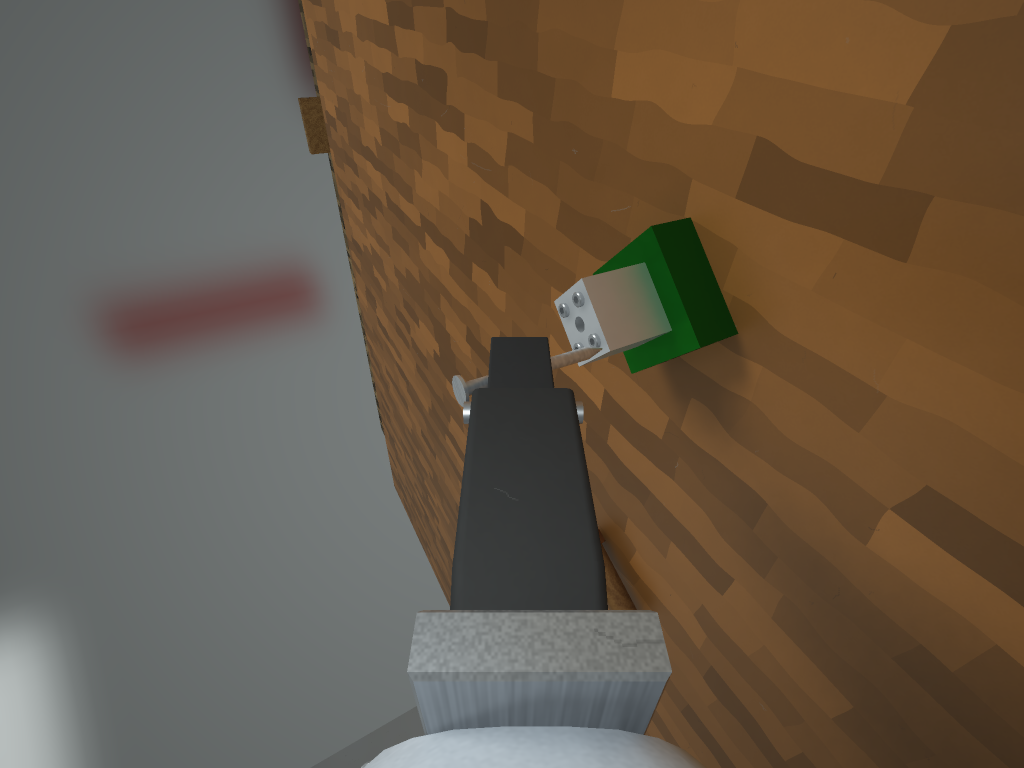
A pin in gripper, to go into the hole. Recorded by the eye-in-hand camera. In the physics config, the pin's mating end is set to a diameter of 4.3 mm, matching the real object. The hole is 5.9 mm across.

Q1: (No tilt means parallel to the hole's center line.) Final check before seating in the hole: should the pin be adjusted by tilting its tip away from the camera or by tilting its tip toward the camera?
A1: It should be adjusted by tilting its tip 2° toward the camera.
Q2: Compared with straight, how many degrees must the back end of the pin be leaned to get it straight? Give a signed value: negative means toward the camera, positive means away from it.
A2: +2°
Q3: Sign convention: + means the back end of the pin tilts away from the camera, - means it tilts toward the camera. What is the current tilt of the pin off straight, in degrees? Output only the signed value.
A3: -2
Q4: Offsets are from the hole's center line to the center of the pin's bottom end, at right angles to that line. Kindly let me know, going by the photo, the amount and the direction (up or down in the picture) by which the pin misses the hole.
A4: Down, 10.3 mm
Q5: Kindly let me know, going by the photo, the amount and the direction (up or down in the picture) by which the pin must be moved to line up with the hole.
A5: Up, 10.3 mm
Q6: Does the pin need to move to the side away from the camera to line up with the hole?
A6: Yes
